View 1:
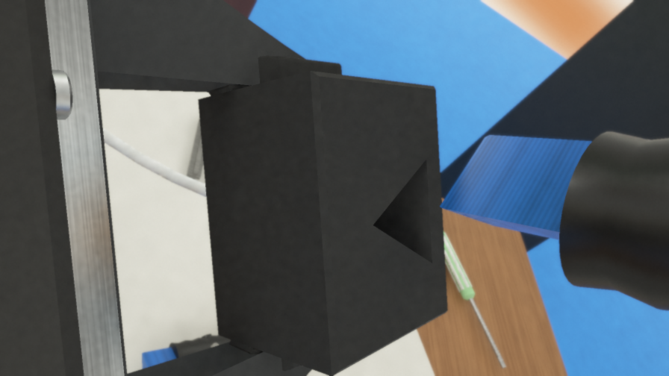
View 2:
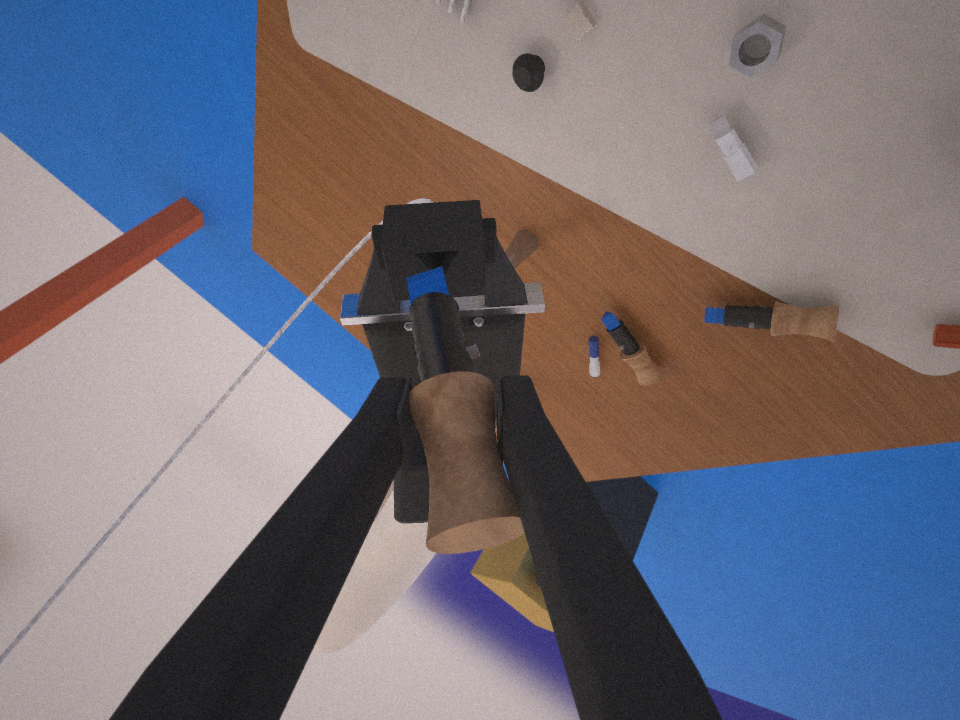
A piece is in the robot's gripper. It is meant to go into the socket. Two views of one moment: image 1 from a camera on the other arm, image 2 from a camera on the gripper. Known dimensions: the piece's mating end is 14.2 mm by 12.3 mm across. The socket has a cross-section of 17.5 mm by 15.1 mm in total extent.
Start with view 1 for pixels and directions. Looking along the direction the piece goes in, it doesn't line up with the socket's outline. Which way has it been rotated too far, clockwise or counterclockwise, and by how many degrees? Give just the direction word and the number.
counterclockwise 12
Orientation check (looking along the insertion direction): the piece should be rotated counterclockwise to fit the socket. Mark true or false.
False
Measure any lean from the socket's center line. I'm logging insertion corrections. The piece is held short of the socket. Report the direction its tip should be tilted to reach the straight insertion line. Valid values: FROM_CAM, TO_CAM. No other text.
TO_CAM
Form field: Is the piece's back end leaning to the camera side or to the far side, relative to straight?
The back end leans 4° to the camera side.
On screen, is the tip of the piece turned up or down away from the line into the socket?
up
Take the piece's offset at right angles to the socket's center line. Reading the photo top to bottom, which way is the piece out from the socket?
Toward the top
